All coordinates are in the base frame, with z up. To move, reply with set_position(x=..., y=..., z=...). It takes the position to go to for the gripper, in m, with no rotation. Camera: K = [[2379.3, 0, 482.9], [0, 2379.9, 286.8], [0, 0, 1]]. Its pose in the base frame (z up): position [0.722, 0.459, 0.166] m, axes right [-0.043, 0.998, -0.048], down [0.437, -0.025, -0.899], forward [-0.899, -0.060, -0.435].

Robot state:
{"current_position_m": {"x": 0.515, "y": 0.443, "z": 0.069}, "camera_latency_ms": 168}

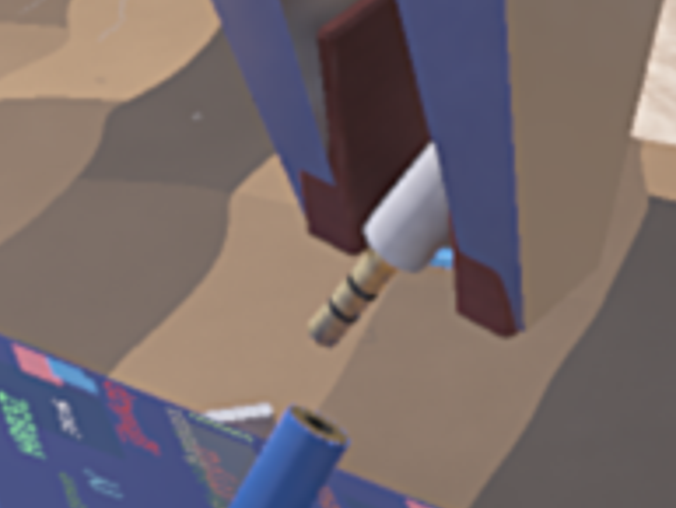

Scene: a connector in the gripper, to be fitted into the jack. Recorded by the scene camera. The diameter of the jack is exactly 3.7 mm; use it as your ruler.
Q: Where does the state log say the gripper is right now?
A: {"x": 0.515, "y": 0.443, "z": 0.069}
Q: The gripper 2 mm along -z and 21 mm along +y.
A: set_position(x=0.515, y=0.464, z=0.067)
